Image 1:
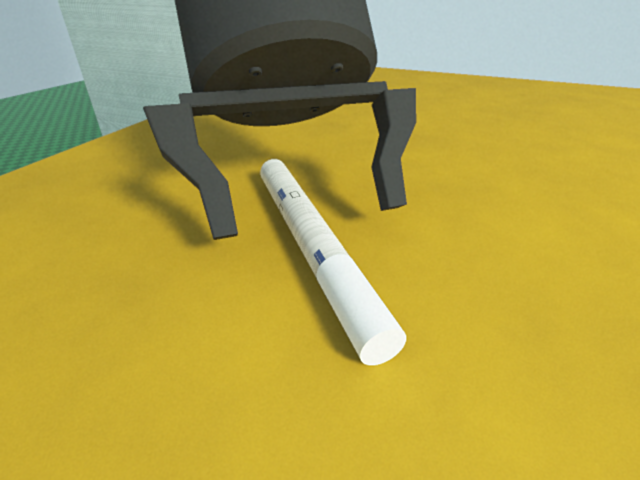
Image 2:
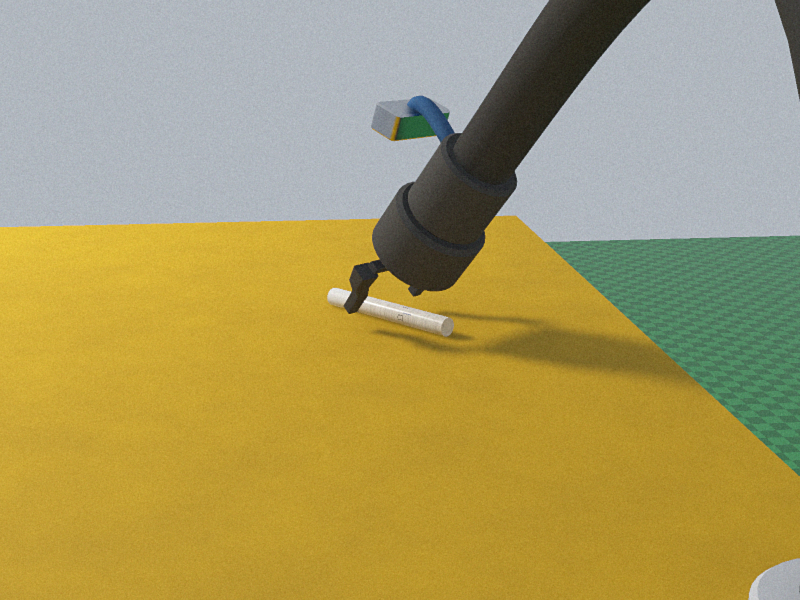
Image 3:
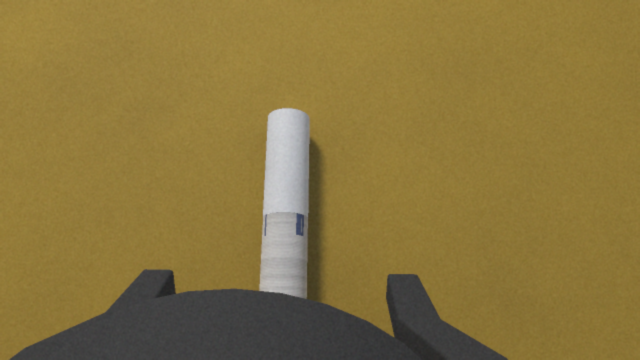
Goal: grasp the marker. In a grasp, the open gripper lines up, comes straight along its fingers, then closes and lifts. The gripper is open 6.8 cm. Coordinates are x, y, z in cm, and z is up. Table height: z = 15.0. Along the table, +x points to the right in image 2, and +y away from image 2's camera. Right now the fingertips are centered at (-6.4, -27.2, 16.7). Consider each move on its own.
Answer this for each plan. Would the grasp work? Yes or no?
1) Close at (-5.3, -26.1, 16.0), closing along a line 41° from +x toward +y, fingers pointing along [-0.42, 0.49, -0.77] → Yes
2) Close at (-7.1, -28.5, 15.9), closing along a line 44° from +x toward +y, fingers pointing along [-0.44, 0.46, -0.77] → Yes
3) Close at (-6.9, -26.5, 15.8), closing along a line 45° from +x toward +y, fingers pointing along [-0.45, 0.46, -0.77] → Yes
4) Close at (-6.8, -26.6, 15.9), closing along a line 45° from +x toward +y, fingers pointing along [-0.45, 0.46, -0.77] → Yes
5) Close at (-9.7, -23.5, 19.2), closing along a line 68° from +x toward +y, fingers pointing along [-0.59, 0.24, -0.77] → No
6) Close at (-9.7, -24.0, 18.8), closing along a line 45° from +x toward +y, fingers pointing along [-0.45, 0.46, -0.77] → No
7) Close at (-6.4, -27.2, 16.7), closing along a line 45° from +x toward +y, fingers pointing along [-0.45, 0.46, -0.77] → No
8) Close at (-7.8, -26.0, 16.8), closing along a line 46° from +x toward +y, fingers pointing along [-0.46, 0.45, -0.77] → No
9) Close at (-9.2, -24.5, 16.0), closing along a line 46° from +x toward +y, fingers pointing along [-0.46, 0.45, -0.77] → Yes
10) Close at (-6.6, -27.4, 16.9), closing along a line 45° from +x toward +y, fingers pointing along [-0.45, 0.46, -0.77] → No
